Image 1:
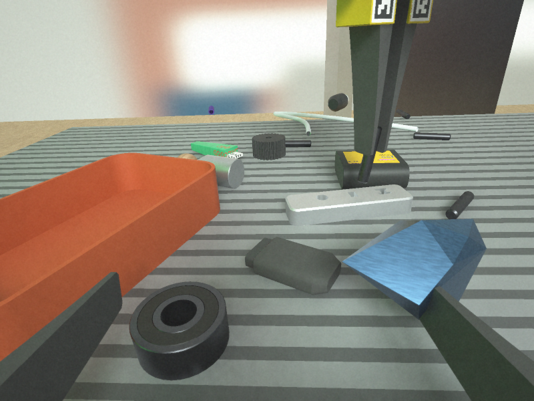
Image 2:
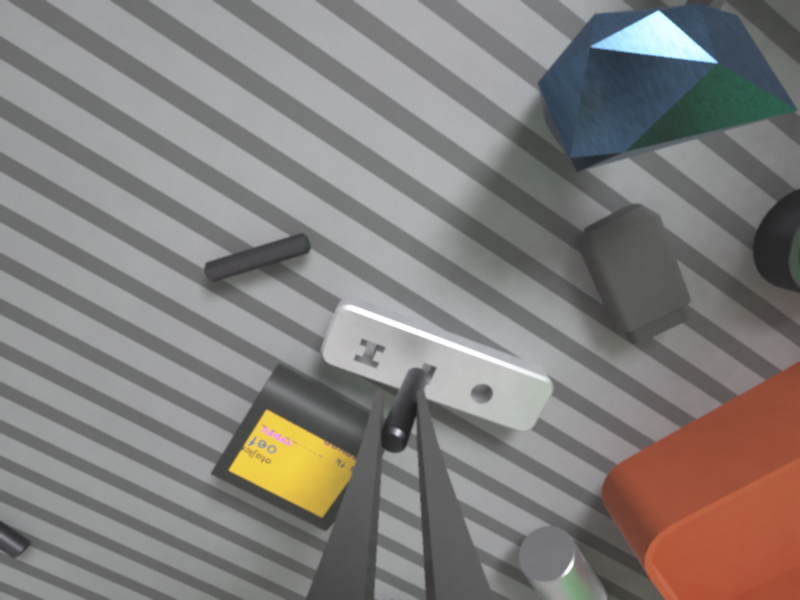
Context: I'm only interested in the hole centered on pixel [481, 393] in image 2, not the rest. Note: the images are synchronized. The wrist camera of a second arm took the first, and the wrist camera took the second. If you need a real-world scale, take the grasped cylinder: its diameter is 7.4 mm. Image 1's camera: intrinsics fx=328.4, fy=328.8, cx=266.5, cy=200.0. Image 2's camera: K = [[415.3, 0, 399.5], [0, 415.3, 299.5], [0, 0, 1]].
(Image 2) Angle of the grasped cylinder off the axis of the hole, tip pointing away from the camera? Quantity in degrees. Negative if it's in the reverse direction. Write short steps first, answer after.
Tip at [417, 376]
30 mm back along its center line: [398, 427]
If it were straight, that would be at [421, 428]
The difference has a component of 5.5 px toward the camera
At about 3.35 px/mm, that's 5.5 / 3.35 = 1.6 mm
Its rear end leans asin(1.6 / 30) = 3° that way, so its tip points away from the camera
Answer: 3
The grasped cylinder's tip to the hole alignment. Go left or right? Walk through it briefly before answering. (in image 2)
Tip at [417, 376], hole at [481, 393]
Gap along the axis ≈ 9.4 mm
Pushed straight in, it lands at [416, 364]
Its miss has a component of 56.5 px left
Scale that way ≈ 2.81 px/mm
Offset = 56.5 / 2.81 = 20.1 mm
Answer: Right
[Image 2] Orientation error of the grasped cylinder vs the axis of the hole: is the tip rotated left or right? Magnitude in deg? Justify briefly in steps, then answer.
Tip at [417, 376]
30 mm back along its center line: [398, 427]
If it were straight, that would be at [421, 428]
The difference has a component of 23.0 px left
At about 3.79 px/mm, that's 23.0 / 3.79 = 6.1 mm
Its rear end leans asin(6.1 / 30) = 12° that way, so its tip points right
Answer: Right, 12°
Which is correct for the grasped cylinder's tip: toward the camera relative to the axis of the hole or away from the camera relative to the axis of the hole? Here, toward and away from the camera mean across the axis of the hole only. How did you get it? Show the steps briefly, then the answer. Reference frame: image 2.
Image 2: tip at [417, 376], hole at [481, 393]
Image 1: tip at [362, 182], hole at [322, 197]
Let g be the gap along the axis, d the offset away from image 2's camera, and s the offset to the right in image 2
s ≈ -20.1 mm
In image 2 it looks -12.0 mm out along the axis: 0.51 g + 0.85 d + 0.11 s = -12.0
In image 1 it looks 11.0 mm out along the axis: 0.9 g + 0.26 d - 0.35 s = 11.0
Solving: g = 9.4 mm, d = -17.1 mm
Answer: Toward
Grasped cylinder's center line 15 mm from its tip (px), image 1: [367, 160]
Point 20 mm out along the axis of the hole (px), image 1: [323, 169]
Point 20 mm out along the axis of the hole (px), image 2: [493, 425]
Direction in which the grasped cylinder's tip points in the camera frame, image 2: [0.21, -0.27, 0.94]
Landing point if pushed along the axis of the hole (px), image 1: [361, 194]
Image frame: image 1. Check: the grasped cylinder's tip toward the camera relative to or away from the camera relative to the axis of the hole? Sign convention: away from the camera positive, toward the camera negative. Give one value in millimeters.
7.4
